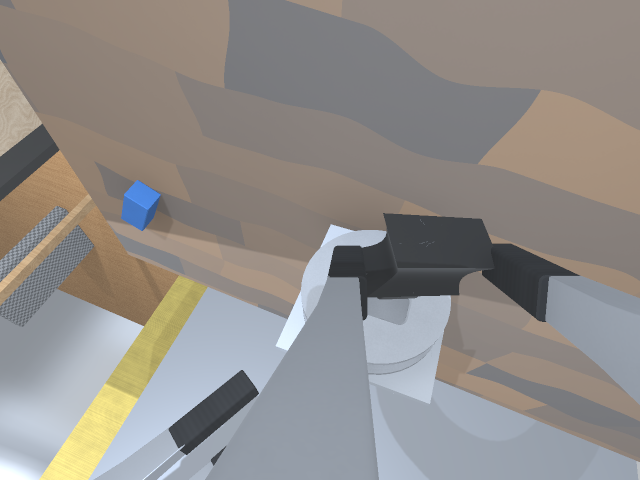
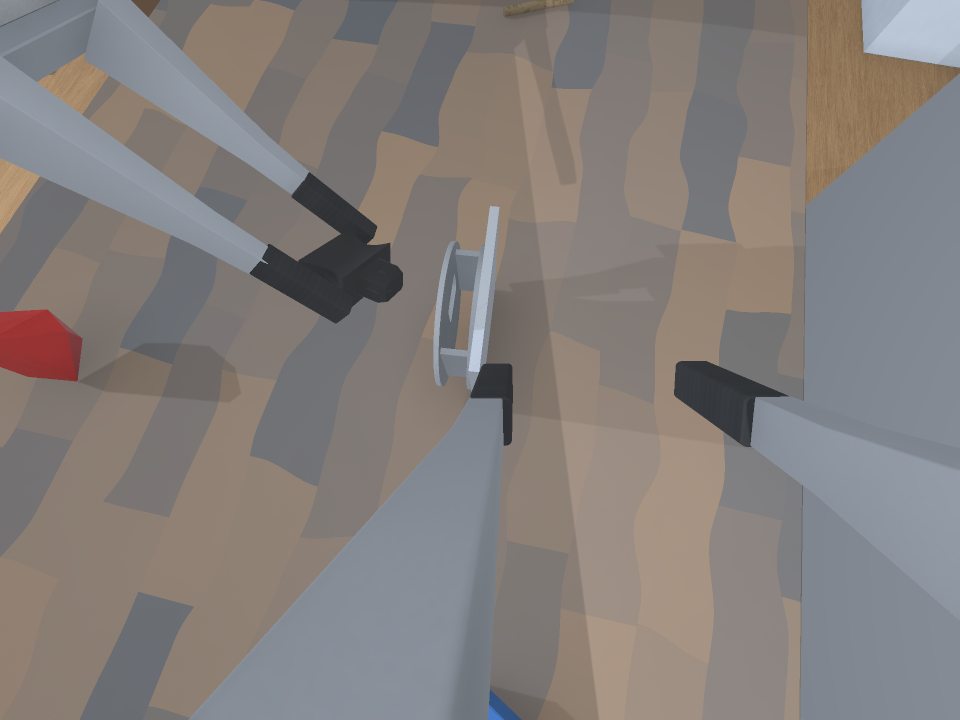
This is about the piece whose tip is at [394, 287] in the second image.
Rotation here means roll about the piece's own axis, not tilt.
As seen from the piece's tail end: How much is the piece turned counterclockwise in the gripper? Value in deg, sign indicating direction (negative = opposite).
10
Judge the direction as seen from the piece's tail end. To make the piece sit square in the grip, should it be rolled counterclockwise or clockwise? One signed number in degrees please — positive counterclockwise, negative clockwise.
-10
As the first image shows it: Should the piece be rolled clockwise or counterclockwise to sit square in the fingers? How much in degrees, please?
10 degrees clockwise
